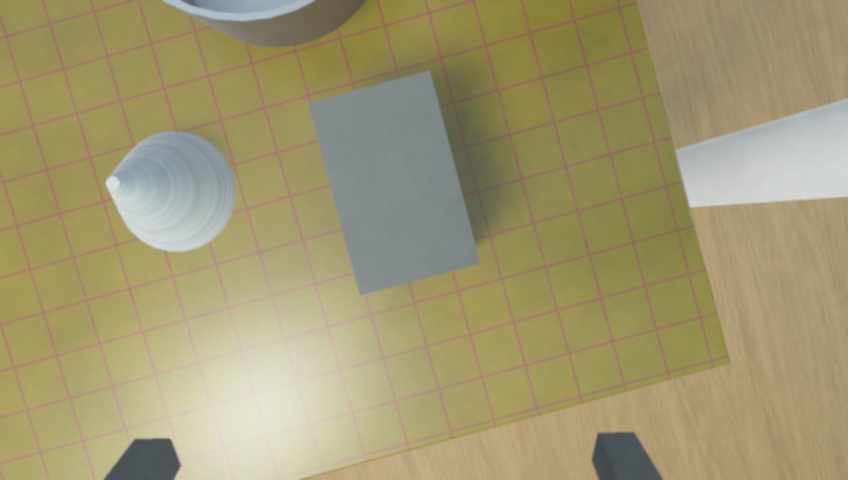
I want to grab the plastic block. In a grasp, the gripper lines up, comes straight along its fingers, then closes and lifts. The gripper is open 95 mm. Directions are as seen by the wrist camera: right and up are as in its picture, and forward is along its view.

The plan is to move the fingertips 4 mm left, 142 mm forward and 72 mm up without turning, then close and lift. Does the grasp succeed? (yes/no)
yes

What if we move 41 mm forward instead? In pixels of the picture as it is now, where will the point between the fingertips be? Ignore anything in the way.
(396, 390)

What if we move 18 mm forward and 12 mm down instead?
(390, 463)
